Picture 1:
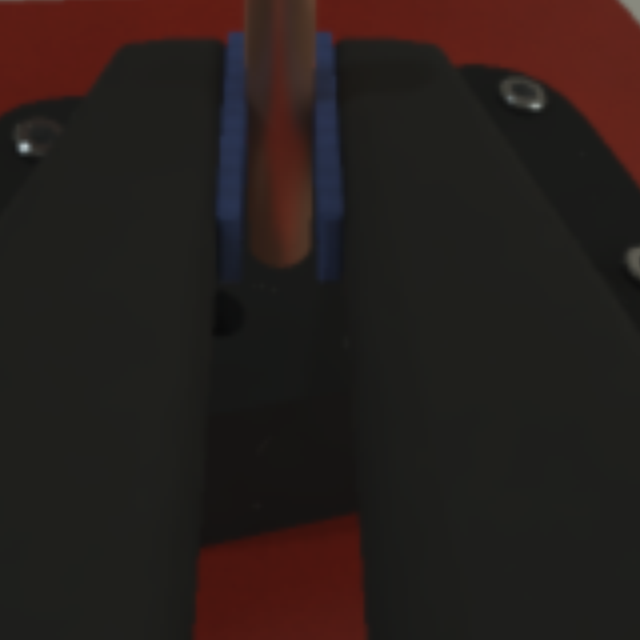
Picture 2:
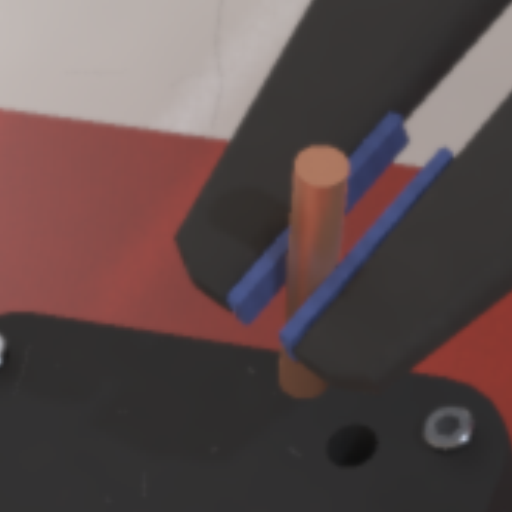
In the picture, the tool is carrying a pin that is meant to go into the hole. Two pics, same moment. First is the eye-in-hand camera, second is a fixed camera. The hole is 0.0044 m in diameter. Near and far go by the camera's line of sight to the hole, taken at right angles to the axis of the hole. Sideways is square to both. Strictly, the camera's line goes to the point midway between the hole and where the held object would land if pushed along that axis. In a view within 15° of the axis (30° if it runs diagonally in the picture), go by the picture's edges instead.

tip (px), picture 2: x=303, y=378

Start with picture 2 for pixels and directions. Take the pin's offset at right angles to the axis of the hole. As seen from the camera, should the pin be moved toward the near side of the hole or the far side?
near
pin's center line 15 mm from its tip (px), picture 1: x=279, y=98
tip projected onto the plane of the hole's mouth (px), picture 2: x=326, y=430
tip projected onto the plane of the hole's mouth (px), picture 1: x=256, y=318
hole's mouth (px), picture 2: x=352, y=446
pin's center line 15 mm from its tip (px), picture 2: x=313, y=264
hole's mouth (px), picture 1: x=215, y=312
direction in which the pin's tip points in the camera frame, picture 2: [-0.17, 0.65, 0.74]
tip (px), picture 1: x=279, y=241
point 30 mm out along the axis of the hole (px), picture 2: x=259, y=226

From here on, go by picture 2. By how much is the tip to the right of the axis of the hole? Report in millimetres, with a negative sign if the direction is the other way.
-1.5

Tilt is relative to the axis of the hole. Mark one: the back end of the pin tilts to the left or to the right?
right

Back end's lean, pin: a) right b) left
a
